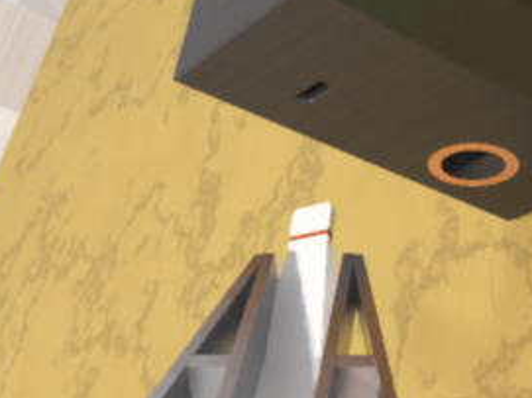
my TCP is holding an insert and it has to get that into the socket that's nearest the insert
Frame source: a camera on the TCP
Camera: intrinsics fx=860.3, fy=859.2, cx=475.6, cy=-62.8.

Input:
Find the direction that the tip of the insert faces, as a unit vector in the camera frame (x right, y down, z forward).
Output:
[0.02, -0.77, 0.64]
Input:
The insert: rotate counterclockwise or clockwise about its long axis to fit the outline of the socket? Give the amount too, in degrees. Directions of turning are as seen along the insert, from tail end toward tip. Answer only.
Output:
counterclockwise, 15°
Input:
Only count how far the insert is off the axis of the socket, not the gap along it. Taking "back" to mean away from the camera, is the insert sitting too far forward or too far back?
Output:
too far forward
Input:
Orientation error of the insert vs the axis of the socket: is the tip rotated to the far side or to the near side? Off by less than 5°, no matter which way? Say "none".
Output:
none
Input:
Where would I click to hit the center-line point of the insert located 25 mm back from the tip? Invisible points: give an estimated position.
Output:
x=292, y=382
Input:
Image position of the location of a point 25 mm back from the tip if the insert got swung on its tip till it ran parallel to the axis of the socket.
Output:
x=295, y=380
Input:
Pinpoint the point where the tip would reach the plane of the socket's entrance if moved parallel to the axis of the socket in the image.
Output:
x=335, y=66
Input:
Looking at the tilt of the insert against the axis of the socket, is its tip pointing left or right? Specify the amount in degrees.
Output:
right, 1°
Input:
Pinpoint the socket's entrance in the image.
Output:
x=314, y=92
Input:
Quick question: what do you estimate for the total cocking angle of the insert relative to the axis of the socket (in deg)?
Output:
2°
